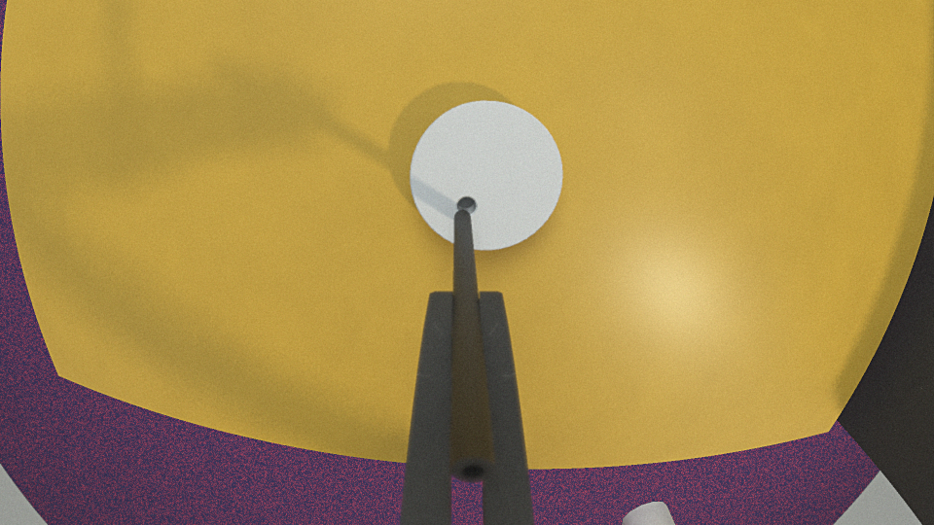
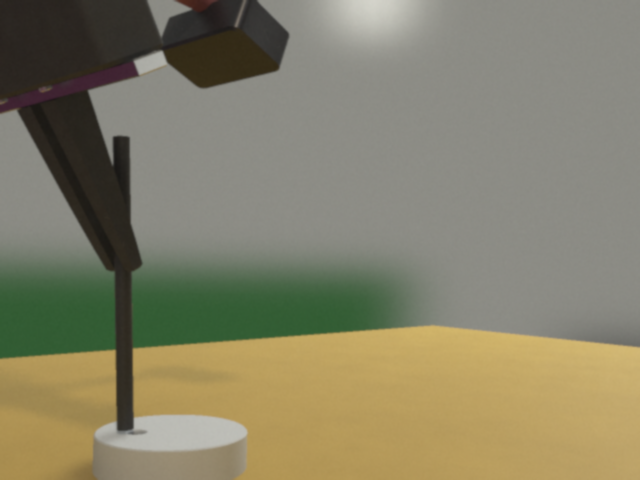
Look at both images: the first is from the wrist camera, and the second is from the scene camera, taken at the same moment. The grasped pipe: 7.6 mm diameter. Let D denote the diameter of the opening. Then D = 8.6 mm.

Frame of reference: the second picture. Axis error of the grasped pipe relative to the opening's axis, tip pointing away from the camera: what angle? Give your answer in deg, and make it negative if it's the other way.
1
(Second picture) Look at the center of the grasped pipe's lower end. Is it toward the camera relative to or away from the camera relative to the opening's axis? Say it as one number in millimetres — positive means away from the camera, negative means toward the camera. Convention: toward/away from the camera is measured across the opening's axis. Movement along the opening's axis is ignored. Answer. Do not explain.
-1.3
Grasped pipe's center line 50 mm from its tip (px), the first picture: [464, 265]
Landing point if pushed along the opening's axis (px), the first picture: [462, 216]
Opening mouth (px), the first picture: [466, 206]
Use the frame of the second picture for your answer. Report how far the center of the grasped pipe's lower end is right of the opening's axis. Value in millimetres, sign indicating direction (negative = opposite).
-5.0
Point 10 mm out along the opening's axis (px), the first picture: [467, 212]
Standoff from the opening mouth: 1.9 mm
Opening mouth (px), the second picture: [136, 432]
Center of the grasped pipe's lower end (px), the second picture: [125, 428]
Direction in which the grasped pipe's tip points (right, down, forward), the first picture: [-0.02, -0.42, 0.91]
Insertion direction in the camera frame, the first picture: [-0.04, -0.39, 0.92]
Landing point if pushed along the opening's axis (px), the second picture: [125, 433]
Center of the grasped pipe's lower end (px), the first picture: [462, 217]
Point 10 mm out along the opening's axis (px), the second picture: [137, 410]
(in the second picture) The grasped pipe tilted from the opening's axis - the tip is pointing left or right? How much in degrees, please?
Right, 2°
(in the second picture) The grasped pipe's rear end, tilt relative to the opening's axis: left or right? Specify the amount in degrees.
Left, 2°
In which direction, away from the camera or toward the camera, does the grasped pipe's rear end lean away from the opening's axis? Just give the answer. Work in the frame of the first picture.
Away
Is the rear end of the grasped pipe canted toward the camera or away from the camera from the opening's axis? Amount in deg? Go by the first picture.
Away, 2°
